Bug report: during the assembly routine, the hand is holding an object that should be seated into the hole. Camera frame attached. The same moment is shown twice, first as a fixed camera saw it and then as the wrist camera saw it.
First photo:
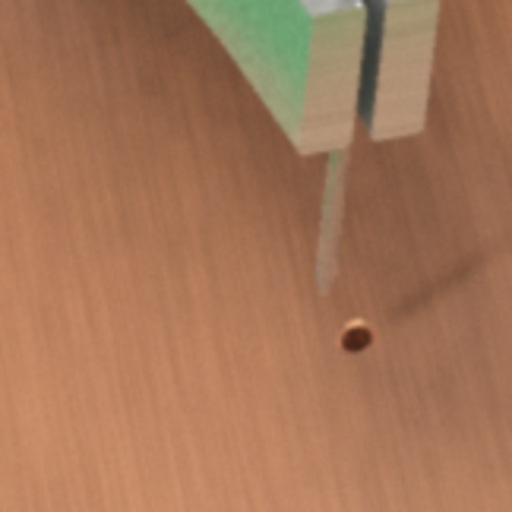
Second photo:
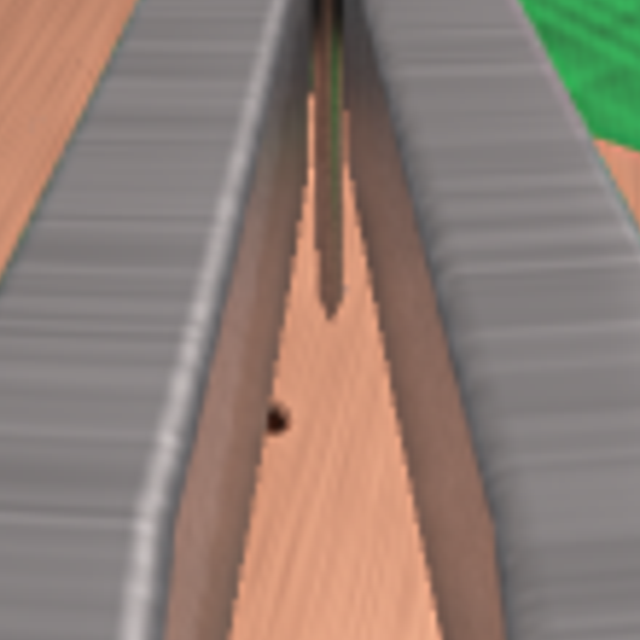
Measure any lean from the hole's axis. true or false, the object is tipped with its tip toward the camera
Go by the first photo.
true
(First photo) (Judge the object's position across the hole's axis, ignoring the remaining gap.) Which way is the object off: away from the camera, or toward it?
toward
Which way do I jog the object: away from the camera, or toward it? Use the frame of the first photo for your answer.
away
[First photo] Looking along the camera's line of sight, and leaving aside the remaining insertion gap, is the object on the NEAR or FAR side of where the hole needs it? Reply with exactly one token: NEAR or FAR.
NEAR
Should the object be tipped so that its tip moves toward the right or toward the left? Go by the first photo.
Its tip should move toward the right.
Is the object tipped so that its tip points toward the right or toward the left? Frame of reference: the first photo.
Its tip points toward the left.
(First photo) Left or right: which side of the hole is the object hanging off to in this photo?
left
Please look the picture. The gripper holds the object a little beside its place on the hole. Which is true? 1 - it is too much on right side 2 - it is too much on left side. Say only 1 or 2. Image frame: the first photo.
2
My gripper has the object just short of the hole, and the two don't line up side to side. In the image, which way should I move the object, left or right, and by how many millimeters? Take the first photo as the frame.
Right, 1.5 mm
